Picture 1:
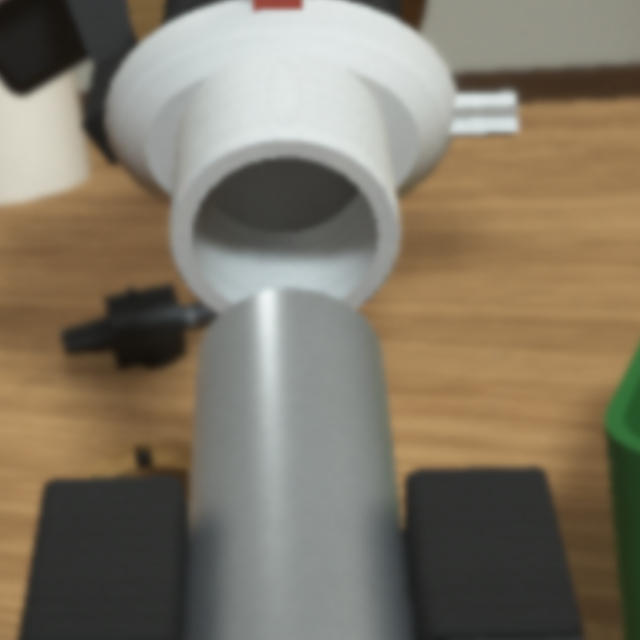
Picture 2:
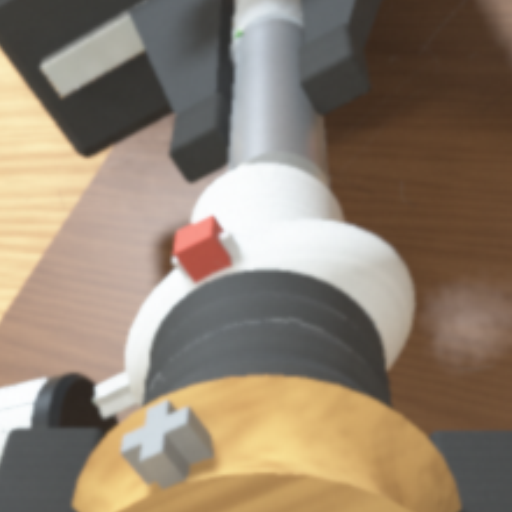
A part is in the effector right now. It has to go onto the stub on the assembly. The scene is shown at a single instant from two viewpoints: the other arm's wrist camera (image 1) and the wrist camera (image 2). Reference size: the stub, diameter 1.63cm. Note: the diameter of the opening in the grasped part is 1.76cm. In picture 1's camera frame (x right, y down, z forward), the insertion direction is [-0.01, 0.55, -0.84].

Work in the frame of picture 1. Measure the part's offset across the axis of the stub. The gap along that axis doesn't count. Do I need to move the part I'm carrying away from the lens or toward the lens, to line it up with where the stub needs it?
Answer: I need to move it away from the lens.
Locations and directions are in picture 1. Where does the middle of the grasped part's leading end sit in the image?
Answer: (284, 238)
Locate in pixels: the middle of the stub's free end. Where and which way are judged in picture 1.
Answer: (289, 352)
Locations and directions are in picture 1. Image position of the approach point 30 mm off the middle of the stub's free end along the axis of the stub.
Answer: (284, 182)
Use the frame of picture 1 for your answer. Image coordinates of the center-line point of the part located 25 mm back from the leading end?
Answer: (281, 115)
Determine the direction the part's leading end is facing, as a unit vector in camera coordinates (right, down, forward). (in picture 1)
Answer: [-0.01, 0.55, -0.84]
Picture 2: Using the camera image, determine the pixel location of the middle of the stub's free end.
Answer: (278, 204)
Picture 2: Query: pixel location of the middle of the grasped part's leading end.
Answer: (267, 231)
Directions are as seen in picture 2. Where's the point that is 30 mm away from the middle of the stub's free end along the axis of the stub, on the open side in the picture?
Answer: (279, 315)
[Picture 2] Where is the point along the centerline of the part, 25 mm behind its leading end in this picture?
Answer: (267, 333)
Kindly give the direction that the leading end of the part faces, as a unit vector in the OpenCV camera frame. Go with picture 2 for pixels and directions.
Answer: [0.01, -0.52, 0.85]
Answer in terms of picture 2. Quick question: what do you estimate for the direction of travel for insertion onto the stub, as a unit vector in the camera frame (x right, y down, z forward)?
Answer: [0.01, -0.52, 0.85]
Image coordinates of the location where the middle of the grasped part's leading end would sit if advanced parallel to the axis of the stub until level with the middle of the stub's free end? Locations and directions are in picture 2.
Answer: (268, 187)
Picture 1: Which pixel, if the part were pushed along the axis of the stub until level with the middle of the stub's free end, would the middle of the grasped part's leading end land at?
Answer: (287, 320)
